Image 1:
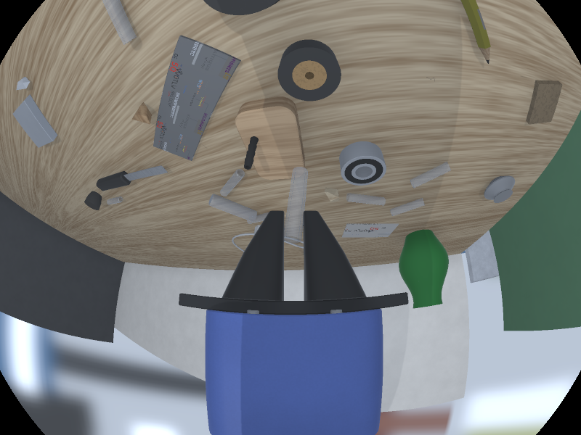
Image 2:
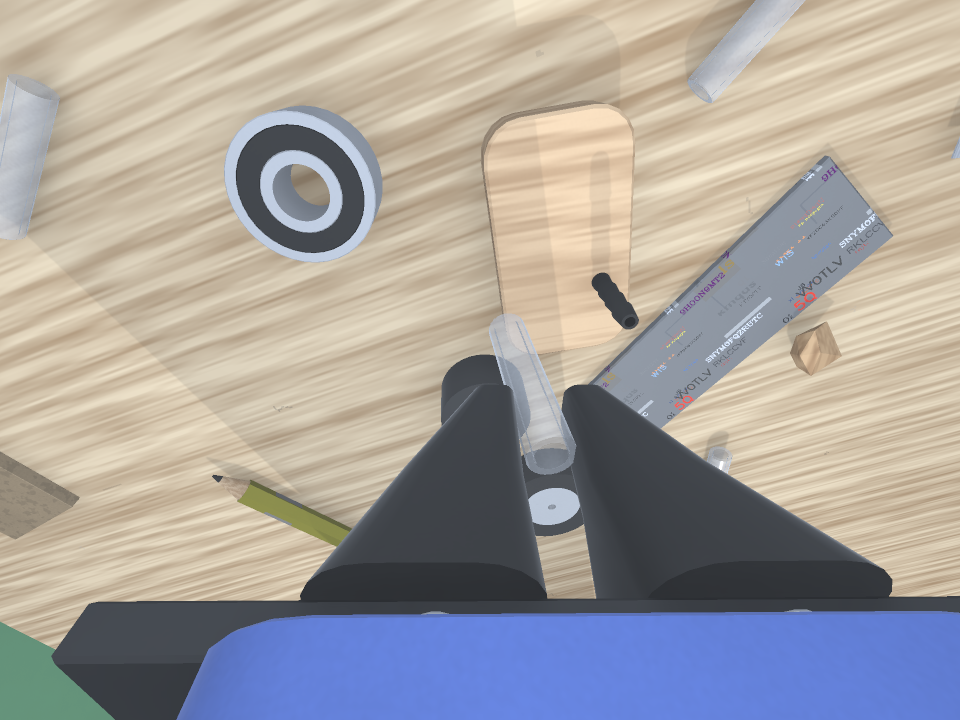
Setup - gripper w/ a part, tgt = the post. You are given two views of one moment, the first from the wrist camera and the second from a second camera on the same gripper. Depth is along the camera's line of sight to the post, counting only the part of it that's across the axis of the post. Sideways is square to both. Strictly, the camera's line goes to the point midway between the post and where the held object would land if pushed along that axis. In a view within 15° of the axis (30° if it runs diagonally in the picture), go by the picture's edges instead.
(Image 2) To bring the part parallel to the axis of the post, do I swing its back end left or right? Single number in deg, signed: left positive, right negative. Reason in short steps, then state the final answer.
Leading end at (506, 328)
30 mm back along its center line: (531, 398)
If it were straight, that would be at (522, 398)
The difference has a component of 7.2 px right
At about 4.63 px/mm, that's 7.2 / 4.63 = 1.6 mm
Its back end leans asin(1.6 / 30) = 3° that way, so its leading end points left
So: +3
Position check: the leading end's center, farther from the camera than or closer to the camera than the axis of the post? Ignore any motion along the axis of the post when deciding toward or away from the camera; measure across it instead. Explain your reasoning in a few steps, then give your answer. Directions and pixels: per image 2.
Image 2: leading end at (506, 328), post at (630, 322)
Image 1: leading end at (300, 171), post at (247, 167)
Let g be the gap along the axis, d the offset away from image 2's camera, and s the offset to the right in image 2
s ≈ -30.6 mm
In image 2 it looks -16.7 mm out along the axis: 0.59 g + 0.79 d + 0.16 s = -16.7
In image 1 it looks -5.0 mm out along the axis: 0.78 g - 0.44 d + 0.46 s = -5.0
Solving: g = 2.3 mm, d = -16.6 mm
So: Closer
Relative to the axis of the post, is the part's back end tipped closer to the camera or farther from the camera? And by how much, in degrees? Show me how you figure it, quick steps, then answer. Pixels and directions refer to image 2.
If it were straight, the part would be seen about 30° from end-on
It's seen about 32° from end-on
Its back end leans 32 - 30 = 2° farther from the camera, so its leading end points closer to the camera
So: 2° farther
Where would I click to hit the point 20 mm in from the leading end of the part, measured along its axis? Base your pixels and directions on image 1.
(297, 197)
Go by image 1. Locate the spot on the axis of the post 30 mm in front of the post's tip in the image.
(239, 206)
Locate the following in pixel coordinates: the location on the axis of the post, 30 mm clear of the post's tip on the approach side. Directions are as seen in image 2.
(676, 386)
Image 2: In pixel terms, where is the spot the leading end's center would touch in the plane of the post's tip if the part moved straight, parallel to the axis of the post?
(505, 324)
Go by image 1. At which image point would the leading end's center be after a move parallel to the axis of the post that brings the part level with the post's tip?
(300, 168)
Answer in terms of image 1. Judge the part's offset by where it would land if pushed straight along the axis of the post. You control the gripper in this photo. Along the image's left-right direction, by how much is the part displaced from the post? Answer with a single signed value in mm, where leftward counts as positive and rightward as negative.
-34.4 mm
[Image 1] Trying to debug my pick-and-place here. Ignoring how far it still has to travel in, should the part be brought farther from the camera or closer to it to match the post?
Farther
